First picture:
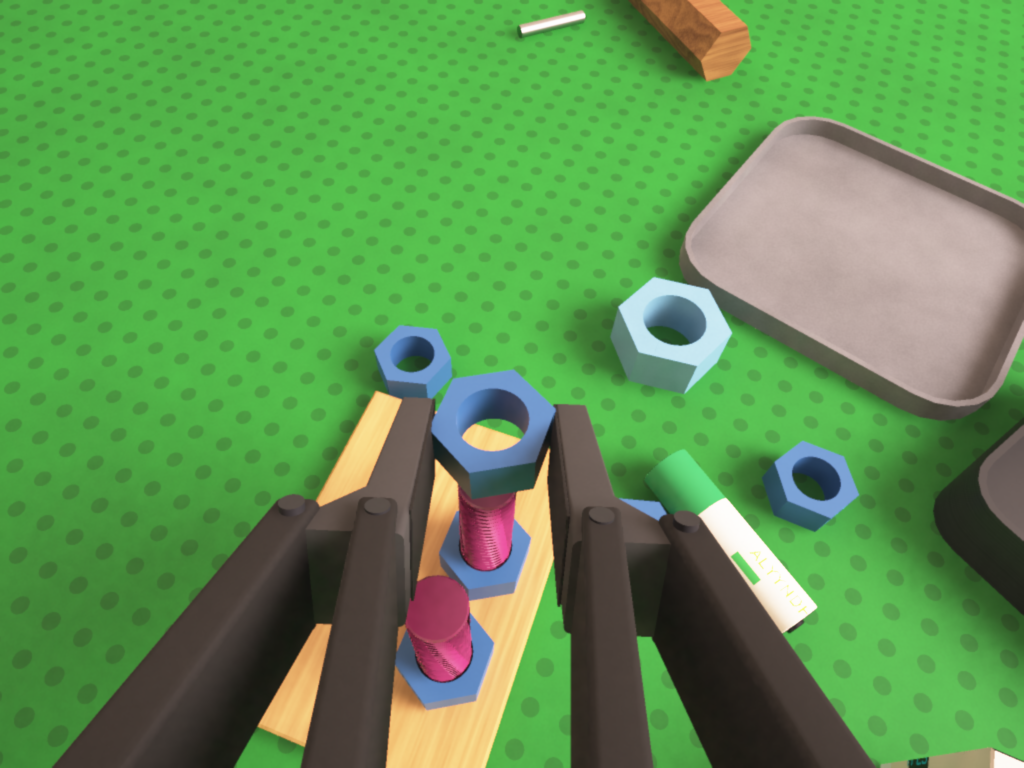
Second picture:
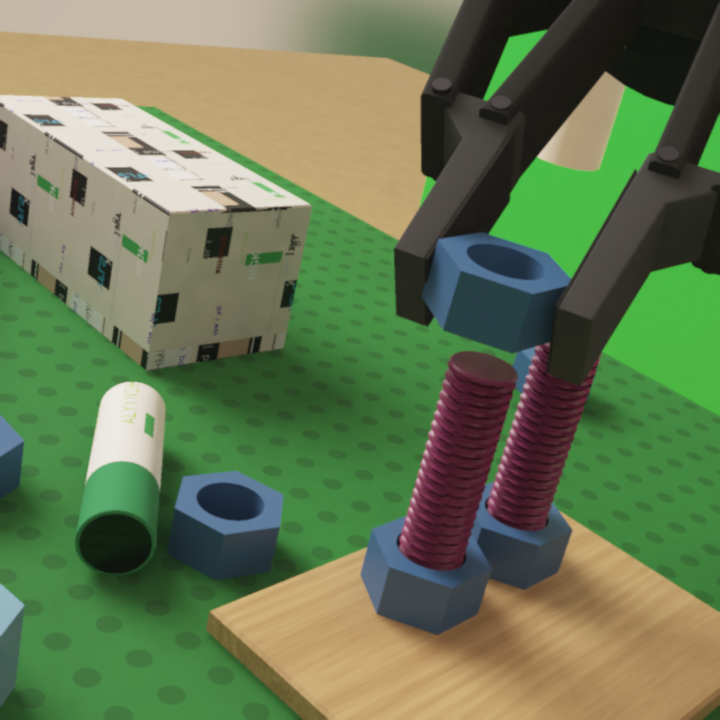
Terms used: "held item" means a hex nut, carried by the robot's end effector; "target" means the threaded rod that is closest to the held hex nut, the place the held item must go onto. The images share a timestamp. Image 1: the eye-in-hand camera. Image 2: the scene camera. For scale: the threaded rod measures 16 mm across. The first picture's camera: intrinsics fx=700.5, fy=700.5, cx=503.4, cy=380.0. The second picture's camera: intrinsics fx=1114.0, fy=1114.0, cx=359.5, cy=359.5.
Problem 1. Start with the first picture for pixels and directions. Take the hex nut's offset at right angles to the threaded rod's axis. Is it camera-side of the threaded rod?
No.
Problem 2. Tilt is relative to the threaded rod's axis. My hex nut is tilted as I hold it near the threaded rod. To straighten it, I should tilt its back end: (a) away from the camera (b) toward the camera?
b
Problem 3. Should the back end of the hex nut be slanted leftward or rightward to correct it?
It should be slanted rightward.
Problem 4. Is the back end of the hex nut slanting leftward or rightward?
It slants leftward.
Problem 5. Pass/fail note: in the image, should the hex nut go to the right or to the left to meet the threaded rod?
To the left
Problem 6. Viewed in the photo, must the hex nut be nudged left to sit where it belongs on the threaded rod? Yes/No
Yes
